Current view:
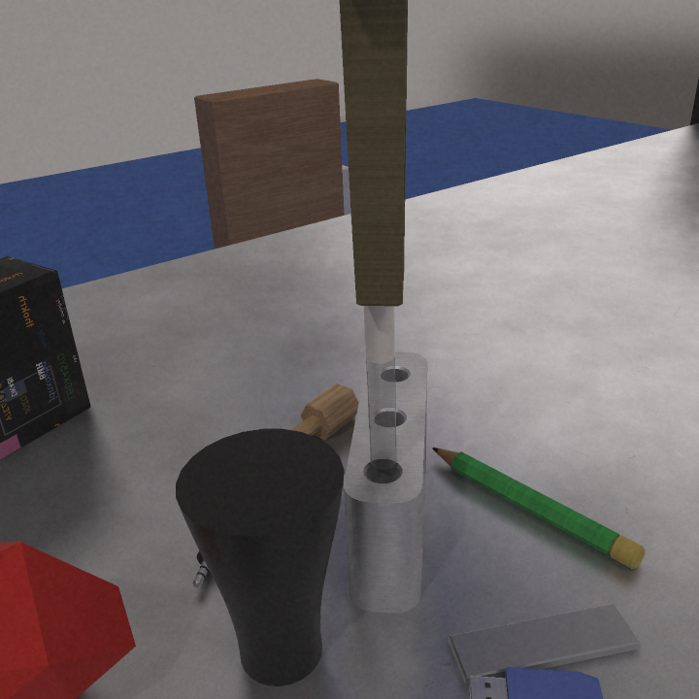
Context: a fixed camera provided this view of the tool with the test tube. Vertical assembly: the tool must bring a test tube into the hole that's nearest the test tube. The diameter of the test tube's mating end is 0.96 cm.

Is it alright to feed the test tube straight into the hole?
Not yet. Swing the test tube's rear end 6° away from the viewer, pivoting on its leading end. Shift the test tube 4.7 mm toward the viewer. Then push it straight in.

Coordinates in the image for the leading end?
(383, 461)

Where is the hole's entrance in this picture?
(382, 471)

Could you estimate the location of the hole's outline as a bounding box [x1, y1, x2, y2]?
[365, 460, 399, 481]

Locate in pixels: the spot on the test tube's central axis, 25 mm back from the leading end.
(382, 409)

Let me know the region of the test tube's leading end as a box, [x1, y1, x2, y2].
[371, 453, 395, 469]

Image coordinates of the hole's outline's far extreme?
(382, 460)

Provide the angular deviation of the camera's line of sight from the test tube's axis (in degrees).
47°

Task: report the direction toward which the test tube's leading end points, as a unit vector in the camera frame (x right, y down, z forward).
[0.05, 0.83, 0.56]

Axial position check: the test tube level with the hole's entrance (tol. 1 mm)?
yes

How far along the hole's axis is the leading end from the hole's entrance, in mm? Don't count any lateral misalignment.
0.6 mm

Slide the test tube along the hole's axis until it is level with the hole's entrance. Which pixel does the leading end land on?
(383, 463)

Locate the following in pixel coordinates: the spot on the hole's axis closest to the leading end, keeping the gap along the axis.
(382, 469)
